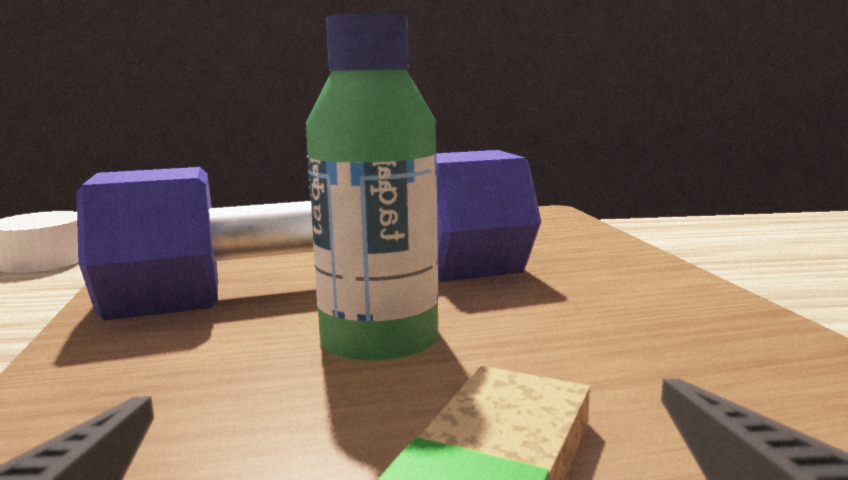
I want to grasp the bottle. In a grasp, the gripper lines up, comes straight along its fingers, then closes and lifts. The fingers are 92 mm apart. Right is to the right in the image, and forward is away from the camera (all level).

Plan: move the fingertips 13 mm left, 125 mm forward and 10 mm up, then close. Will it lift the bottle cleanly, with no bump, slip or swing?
Yes.

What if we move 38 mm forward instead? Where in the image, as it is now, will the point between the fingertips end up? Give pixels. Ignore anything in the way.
(413, 320)

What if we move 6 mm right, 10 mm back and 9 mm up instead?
(445, 376)
